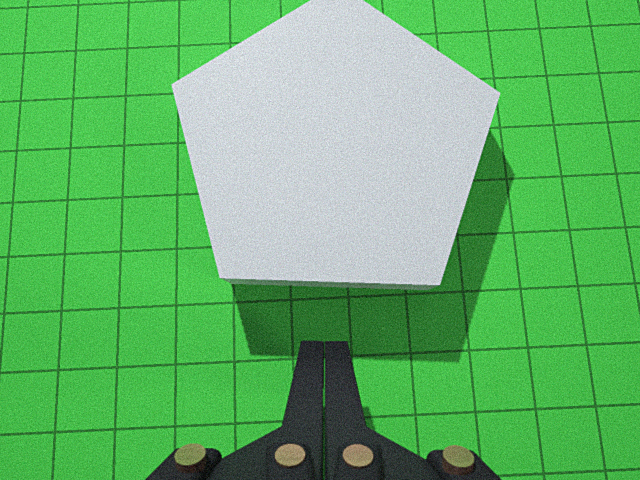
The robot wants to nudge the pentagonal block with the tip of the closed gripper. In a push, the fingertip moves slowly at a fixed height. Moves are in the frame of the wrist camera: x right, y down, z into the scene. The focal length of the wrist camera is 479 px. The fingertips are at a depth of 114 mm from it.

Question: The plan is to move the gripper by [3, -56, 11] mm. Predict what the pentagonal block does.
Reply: It slides along with almost no turn.

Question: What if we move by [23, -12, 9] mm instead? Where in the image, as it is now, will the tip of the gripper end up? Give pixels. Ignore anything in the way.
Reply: [412, 318]
